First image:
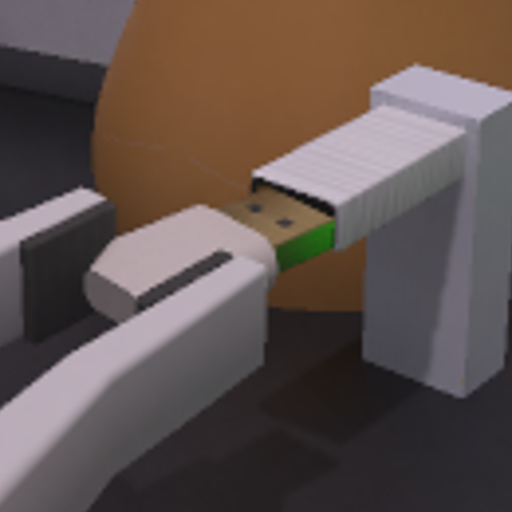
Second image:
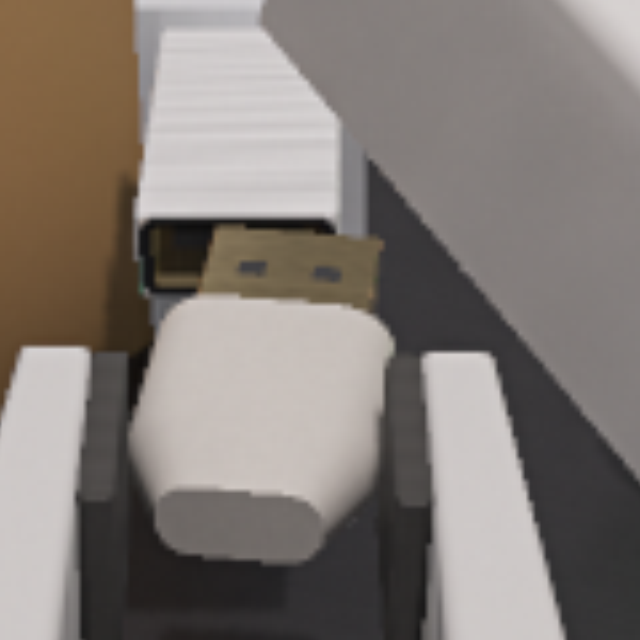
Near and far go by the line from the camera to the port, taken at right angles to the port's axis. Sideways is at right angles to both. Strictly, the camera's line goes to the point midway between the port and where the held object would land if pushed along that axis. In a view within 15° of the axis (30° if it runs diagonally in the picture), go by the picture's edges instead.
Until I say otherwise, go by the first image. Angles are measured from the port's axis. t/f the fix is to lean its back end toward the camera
true
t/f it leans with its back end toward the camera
false
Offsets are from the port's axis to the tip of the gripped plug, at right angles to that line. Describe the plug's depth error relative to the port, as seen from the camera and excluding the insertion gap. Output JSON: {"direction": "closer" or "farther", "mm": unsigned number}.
{"direction": "closer", "mm": 5.1}
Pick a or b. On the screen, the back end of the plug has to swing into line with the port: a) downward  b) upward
a
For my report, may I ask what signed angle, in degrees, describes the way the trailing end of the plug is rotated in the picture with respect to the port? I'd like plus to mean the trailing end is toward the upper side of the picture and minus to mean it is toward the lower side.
+4°
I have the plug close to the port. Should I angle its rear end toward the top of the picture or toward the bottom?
Bottom
